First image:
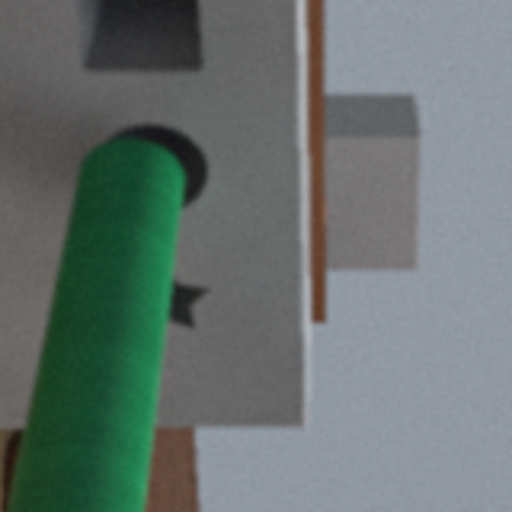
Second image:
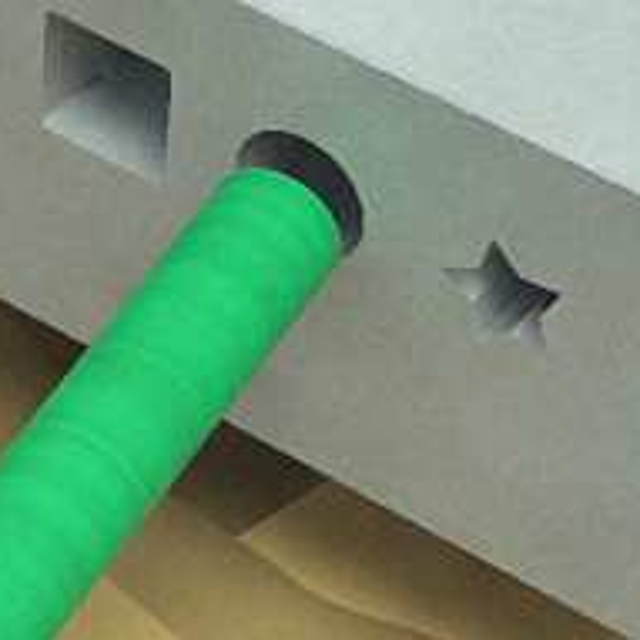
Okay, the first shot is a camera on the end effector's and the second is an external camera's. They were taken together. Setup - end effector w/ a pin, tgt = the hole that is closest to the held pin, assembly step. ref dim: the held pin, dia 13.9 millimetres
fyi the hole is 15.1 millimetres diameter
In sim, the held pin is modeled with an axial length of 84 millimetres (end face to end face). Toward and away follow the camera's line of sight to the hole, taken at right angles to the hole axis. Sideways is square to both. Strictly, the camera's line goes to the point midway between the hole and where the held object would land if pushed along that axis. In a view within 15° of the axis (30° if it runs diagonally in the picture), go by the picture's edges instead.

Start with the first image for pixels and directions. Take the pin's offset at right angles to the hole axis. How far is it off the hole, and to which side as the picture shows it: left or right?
2.5 mm to the left
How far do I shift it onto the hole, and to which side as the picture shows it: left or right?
2.5 mm to the right
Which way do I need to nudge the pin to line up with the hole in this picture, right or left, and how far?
Right, 2.5 mm
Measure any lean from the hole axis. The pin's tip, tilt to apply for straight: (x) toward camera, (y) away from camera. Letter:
y
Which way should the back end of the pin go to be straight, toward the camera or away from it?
Toward the camera, by 7°.
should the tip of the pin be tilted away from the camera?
yes
